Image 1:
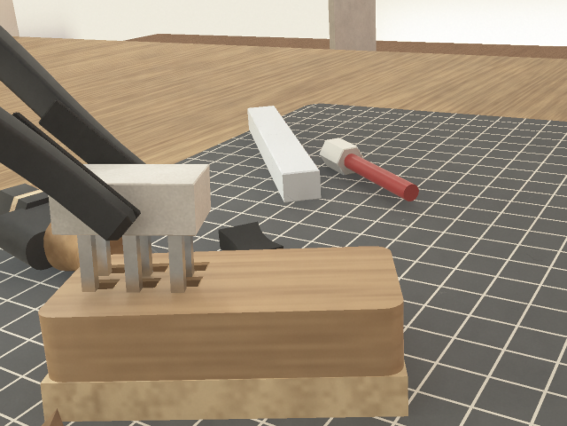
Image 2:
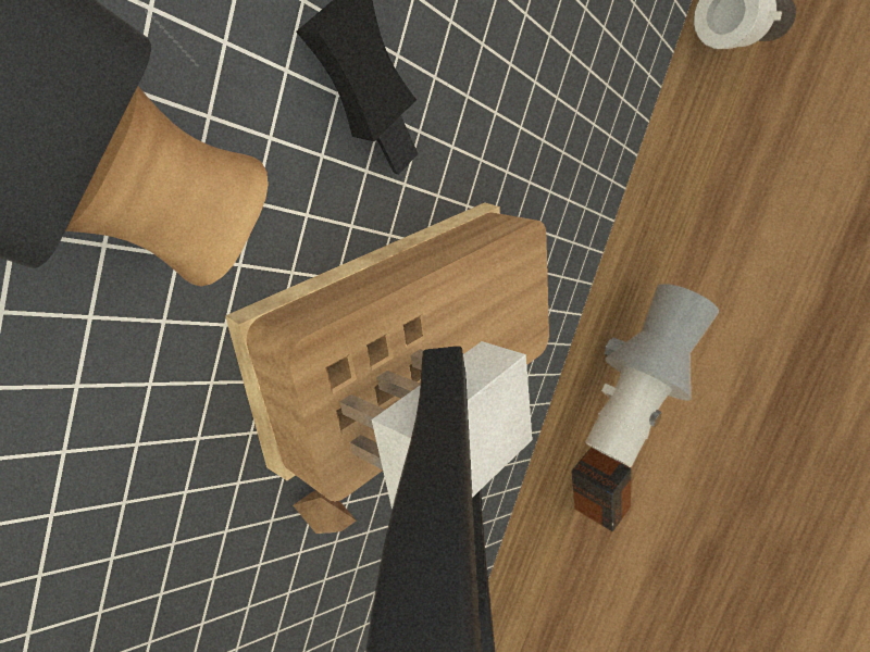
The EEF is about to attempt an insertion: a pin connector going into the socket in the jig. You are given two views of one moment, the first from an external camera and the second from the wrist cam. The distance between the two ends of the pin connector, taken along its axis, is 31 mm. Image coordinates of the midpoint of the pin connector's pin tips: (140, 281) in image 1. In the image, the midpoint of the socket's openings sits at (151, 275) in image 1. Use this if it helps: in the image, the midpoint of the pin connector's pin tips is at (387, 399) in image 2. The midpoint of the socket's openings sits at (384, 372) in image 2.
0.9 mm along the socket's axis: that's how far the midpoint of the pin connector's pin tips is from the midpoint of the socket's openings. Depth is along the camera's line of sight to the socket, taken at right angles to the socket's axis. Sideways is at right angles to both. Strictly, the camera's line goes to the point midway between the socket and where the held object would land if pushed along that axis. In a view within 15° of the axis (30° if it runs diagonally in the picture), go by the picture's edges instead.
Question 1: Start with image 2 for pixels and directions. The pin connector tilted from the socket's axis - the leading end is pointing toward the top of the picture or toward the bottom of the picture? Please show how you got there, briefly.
Leading end at (387, 399)
30 mm back along its center line: (480, 439)
If it were straight, that would be at (476, 444)
The difference has a component of 6.3 px toward the top of the picture
At about 4.55 px/mm, that's 6.3 / 4.55 = 1.4 mm
Its tail end leans asin(1.4 / 30) = 3° that way, so its leading end points toward the bottom of the picture
So: down
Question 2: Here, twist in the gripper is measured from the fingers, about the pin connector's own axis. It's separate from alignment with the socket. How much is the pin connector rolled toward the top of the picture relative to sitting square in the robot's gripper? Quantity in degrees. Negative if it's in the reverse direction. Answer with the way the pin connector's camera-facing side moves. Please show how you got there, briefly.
Across its leading end, its midline runs from (346, 428) to (424, 374)
Square in the fingers, that would run from (346, 428) to (424, 374)
So it's rolled about 0°
So: 0
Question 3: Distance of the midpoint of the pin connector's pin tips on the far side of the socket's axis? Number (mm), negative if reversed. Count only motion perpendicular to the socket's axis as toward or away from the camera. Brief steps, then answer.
Image 2: leading end at (387, 399), socket at (384, 372)
Image 1: leading end at (140, 281), socket at (151, 275)
Let g be the gap along the axis, d the offset away from image 2's camera, and s the offset downward in image 2
s ≈ 5.8 mm
In image 2 it looks 3.8 mm out along the axis: 0.72 g + 0.69 d - 0.02 s = 3.8
In image 1 it looks -1.5 mm out along the axis: 0.94 g - 0.31 d - 0.15 s = -1.5
Solving: g = 0.9 mm, d = 4.7 mm
So: +4.7
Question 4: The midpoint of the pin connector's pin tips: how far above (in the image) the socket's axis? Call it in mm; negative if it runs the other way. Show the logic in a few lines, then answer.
Leading end at (387, 399), socket at (384, 372)
Gap along the axis ≈ 0.9 mm
Pushed straight in, it lands at (385, 398)
Its miss has a component of 23.2 px toward the bottom of the picture
Scale that way ≈ 4.0 px/mm
Offset = 23.2 / 4.0 = 5.8 mm
So: -5.8
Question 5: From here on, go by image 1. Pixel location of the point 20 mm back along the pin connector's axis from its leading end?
(135, 212)
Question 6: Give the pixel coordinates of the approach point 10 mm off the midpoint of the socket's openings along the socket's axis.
(147, 242)
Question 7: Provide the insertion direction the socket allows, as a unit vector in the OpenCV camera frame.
[0.05, 0.96, 0.28]
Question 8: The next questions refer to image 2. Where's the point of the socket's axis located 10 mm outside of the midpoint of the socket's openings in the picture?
(411, 384)
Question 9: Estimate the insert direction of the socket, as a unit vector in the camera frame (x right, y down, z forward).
[-0.72, -0.26, 0.64]
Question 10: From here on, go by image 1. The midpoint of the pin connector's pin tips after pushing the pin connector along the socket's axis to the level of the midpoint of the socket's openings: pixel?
(140, 284)
